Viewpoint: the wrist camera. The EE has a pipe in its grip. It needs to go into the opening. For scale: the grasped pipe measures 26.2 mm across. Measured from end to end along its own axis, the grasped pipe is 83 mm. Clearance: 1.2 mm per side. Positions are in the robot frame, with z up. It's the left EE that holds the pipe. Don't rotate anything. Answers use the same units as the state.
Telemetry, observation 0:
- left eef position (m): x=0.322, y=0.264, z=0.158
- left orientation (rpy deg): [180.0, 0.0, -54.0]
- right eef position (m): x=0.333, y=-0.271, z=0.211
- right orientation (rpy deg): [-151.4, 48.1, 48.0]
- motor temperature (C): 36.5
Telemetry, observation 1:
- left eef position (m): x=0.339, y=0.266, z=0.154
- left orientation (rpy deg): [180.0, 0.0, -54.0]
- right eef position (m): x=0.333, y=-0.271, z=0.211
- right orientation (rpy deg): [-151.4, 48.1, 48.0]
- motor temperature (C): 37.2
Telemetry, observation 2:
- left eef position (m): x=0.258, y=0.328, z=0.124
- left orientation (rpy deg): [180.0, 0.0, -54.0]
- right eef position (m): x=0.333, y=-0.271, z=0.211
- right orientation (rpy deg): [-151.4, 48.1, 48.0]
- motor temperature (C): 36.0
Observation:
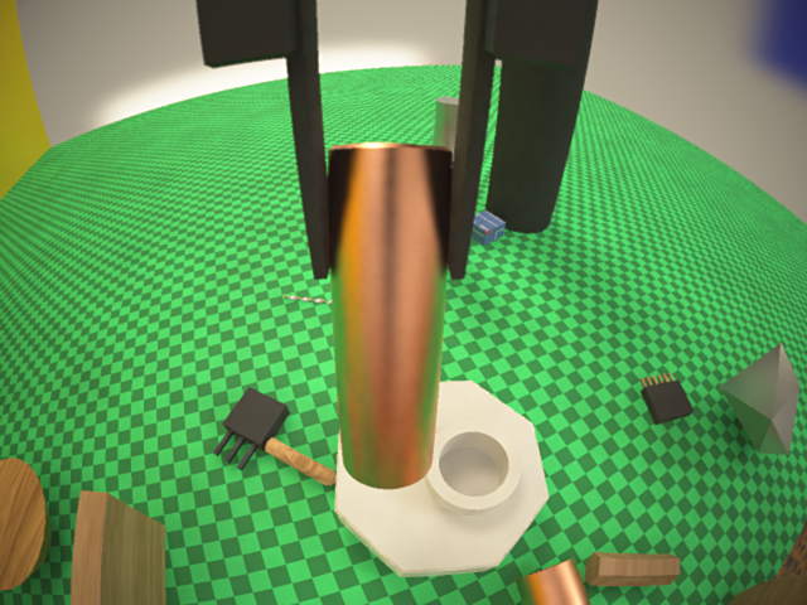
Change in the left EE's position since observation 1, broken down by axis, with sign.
x=-0.081, y=0.062, z=-0.030
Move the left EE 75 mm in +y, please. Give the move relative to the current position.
x=0.000, y=0.075, z=0.000
